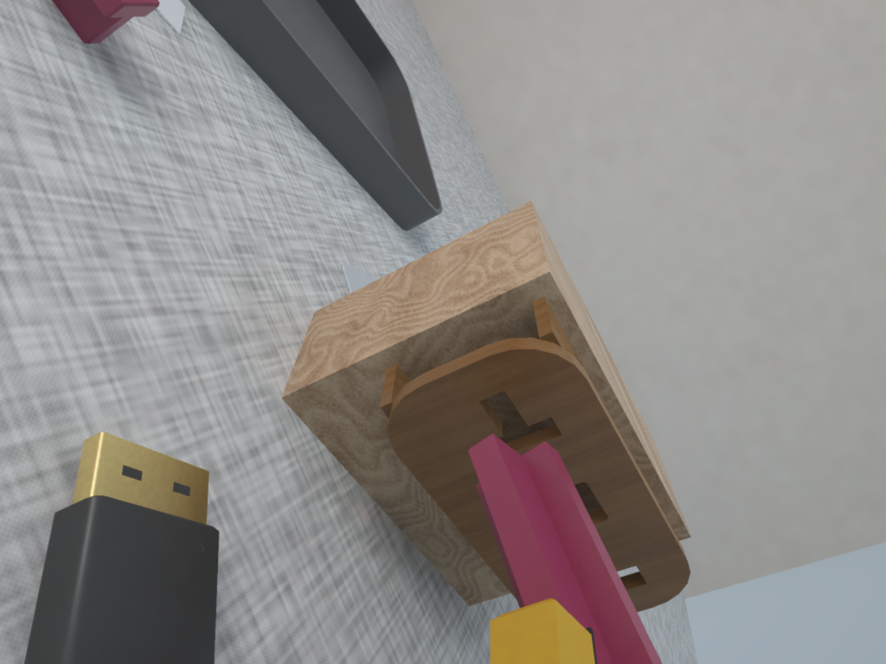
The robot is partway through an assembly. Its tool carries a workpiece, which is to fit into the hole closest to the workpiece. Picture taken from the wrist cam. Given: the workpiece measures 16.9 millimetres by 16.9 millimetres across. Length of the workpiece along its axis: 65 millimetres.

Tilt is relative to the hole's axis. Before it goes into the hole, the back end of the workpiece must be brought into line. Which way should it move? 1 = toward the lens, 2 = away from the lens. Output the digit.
1
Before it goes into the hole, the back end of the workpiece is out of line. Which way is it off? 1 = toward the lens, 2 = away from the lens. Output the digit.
2
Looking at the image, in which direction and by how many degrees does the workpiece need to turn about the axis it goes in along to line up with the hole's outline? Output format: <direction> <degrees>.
clockwise 7
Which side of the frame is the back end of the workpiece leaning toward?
Right
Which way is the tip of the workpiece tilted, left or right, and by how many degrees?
Left, 15 degrees
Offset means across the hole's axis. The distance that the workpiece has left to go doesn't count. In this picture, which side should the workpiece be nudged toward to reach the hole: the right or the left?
It should be nudged toward the right.
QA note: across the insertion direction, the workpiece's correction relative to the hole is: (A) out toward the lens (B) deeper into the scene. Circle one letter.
B
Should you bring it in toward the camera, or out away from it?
Out away from it
